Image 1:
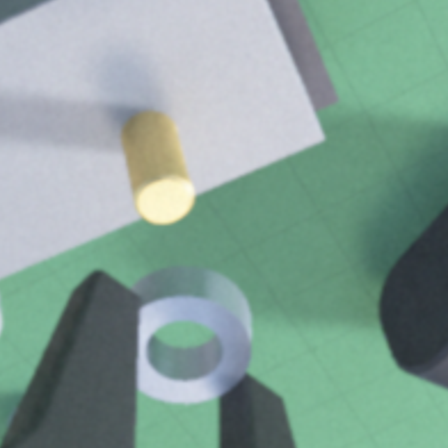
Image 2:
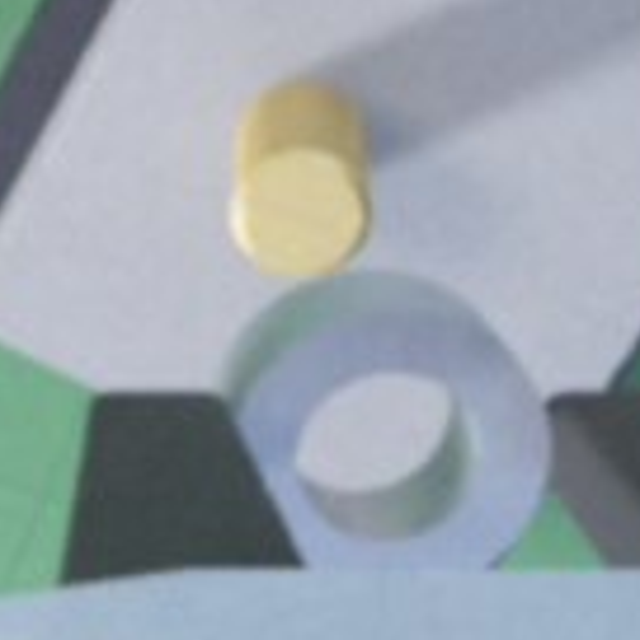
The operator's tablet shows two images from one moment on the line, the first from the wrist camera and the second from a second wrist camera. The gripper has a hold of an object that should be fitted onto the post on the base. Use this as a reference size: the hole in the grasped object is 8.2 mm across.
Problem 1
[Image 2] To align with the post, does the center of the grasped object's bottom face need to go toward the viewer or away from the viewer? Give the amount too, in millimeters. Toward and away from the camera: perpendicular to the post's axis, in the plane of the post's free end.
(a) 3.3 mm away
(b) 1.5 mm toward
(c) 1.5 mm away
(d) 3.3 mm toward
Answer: b

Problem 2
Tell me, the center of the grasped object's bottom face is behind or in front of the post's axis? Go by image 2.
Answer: behind

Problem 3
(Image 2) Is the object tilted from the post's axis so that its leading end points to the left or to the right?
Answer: left

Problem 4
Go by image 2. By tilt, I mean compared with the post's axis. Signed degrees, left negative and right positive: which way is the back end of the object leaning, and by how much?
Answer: +11°

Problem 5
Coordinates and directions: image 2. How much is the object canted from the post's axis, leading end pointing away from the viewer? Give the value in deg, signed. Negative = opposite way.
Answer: 1
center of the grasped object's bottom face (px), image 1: [184, 317]
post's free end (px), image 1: [164, 201]
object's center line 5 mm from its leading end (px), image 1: [184, 345]
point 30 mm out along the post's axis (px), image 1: [203, 371]
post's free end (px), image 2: [301, 217]
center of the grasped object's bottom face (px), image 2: [360, 410]
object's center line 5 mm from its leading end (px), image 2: [384, 450]
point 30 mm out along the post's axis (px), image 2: [301, 428]
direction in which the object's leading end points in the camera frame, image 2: [0.05, -0.29, 0.96]
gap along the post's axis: 24.2 mm
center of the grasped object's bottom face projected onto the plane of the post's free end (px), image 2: [351, 241]
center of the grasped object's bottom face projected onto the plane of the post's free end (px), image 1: [154, 184]
